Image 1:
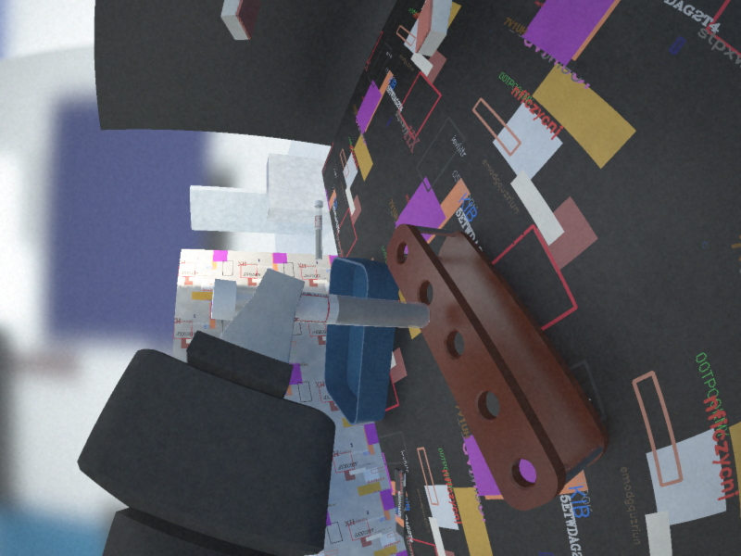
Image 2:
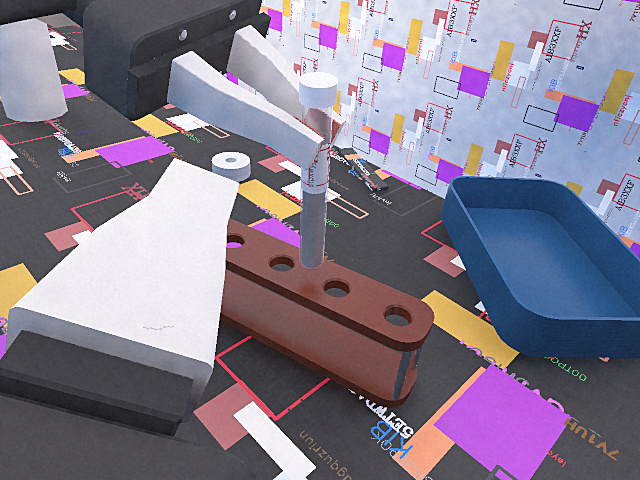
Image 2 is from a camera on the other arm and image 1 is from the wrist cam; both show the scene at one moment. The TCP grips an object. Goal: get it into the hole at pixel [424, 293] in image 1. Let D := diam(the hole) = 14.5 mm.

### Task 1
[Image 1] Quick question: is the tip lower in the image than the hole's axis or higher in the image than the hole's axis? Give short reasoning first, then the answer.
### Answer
Tip at (423, 315), hole at (424, 293)
Gap along the axis ≈ 10.2 mm
Pushed straight in, it lands at (437, 314)
Its miss has a component of 21.9 px toward the bottom of the picture
Scale that way ≈ 1.74 px/mm
Offset = 21.9 / 1.74 = 12.6 mm
Answer: lower
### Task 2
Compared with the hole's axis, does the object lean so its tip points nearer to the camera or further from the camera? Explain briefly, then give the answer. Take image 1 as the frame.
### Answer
If it were straight, the object would be seen about 54° from end-on
It's seen about 51° from end-on
Its tail end leans 54 - 51 = 3° nearer to the camera, so its tip points further from the camera
Answer: further
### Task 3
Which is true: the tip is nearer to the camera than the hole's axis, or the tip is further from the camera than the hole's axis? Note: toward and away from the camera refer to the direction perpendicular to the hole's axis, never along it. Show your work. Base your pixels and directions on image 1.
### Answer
Image 1: tip at (423, 315), hole at (424, 293)
Image 2: tip at (311, 262), hole at (336, 287)
Let g be the gap along the axis, d the offset away from image 1's camera, and s the offset downward in image 1
s ≈ 12.6 mm
In image 1 it looks 0.8 mm out along the axis: 0.81 g + 0.59 d - 0.02 s = 0.8
In image 2 it looks -16.2 mm across the axis (right is positive): 0.92 d - 0.4 s = -16.2
Solving: g = 10.1 mm, d = -12.1 mm
Answer: nearer
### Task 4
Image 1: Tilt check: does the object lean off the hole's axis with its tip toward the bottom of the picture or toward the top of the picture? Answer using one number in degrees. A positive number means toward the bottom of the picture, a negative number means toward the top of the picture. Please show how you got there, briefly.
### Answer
Tip at (423, 315)
50 mm back along its center line: (338, 309)
If it were straight, that would be at (335, 319)
The difference has a component of 9.4 px toward the top of the picture
At about 2.15 px/mm, that's 9.4 / 2.15 = 4.4 mm
Its tail end leans asin(4.4 / 50) = 5° that way, so its tip points toward the bottom of the picture
Answer: 5
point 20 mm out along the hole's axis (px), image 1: (395, 293)
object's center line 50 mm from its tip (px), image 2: (314, 190)
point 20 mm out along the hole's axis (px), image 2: (340, 259)
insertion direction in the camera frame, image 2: [-0.07, 0.81, 0.58]
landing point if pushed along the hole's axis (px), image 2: (310, 276)
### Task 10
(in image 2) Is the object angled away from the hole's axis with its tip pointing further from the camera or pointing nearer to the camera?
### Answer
further
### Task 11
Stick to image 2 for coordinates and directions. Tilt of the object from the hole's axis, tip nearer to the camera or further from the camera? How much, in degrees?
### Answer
further, 6°
